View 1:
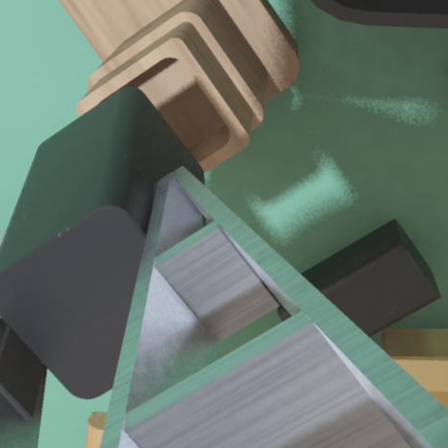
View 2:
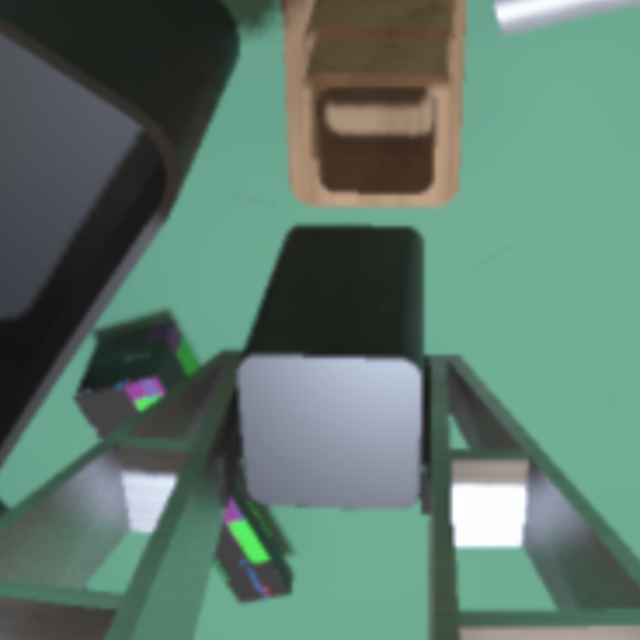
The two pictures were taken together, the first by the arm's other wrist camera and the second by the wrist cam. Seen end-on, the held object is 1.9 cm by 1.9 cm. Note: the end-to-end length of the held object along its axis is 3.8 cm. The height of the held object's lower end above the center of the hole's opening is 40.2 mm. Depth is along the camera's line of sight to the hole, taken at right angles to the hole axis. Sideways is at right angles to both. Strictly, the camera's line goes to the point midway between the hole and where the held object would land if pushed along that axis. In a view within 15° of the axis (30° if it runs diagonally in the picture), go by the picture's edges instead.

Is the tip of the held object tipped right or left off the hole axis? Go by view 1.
Left

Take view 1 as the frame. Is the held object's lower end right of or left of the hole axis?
Left

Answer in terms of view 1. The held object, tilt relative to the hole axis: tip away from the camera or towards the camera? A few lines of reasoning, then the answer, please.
If it were straight, the held object would be seen about 21° from end-on
It's seen about 24° from end-on
Its rear end leans 24 - 21 = 3° away from the camera, so its tip points towards the camera
Final answer: Towards

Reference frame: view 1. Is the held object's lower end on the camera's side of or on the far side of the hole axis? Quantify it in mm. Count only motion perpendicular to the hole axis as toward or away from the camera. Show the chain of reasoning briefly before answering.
View 1: tip at [120, 164], hole at [161, 124]
View 2: tip at [354, 288], hole at [376, 141]
Let g be the gap along the axis, d the offset away from view 1's camera, and s the offset to the right in view 1
s ≈ -2.8 mm
In view 1 it looks 8.1 mm out along the axis: 0.29 g + 0.96 d + 0.03 s = 8.1
In view 2 it looks 20.4 mm out along the axis: 0.41 g - 0.45 d - 0.79 s = 20.4
Solving: g = 40.3 mm, d = -3.7 mm
Final answer: Camera's side, 3.7 mm
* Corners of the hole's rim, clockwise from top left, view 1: [88, 109], [174, 50], [236, 138], [149, 194]
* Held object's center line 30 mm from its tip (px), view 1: [103, 270]
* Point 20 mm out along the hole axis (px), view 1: [145, 155]
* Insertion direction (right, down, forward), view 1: [0.13, -0.25, 0.96]
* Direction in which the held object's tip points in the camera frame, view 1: [0.02, -0.36, 0.93]
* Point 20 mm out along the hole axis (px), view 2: [374, 194]
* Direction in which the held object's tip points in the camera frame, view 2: [0.02, -0.36, 0.93]
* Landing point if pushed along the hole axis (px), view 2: [364, 163]
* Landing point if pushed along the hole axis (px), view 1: [158, 99]
